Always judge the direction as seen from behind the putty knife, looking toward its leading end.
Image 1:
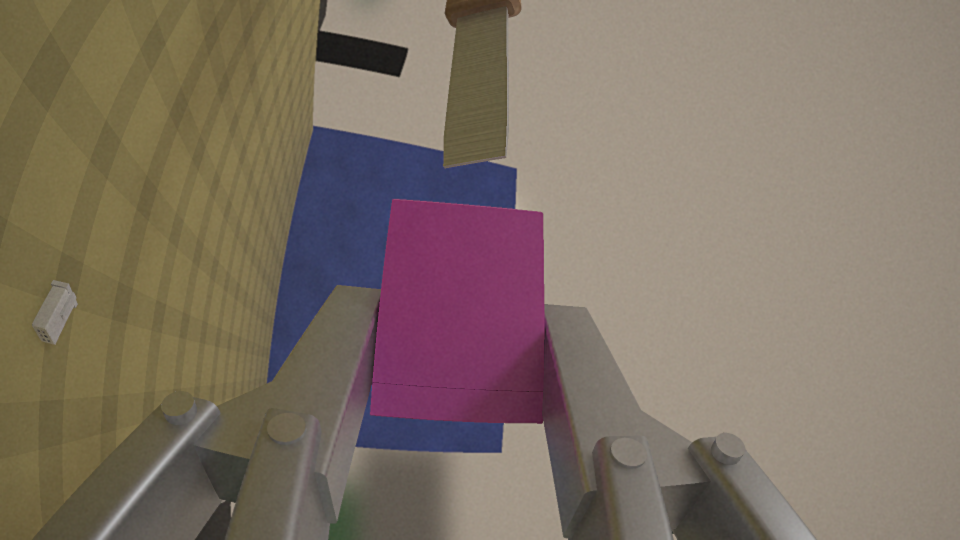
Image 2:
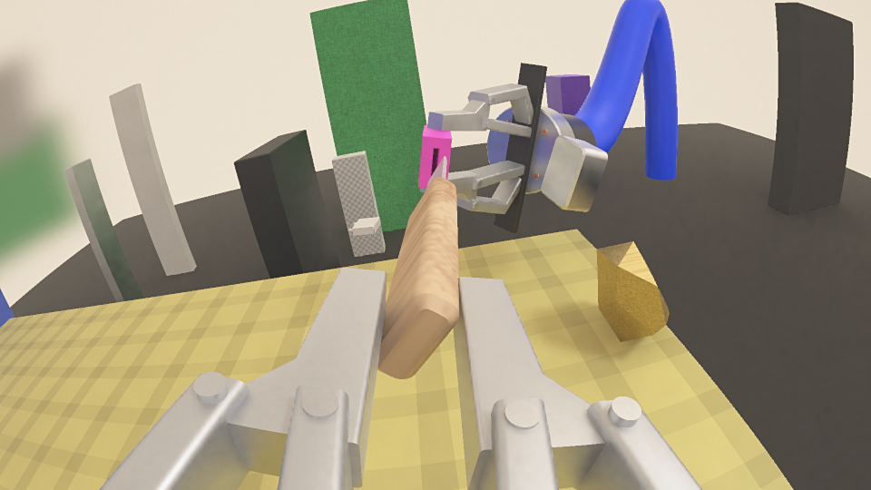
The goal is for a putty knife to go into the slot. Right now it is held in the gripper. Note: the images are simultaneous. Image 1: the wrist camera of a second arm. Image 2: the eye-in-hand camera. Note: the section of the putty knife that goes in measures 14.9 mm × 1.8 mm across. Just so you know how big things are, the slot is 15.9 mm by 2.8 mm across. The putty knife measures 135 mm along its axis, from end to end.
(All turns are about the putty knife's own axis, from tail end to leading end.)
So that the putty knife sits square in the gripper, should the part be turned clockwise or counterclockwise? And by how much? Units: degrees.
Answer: 25.8° counterclockwise
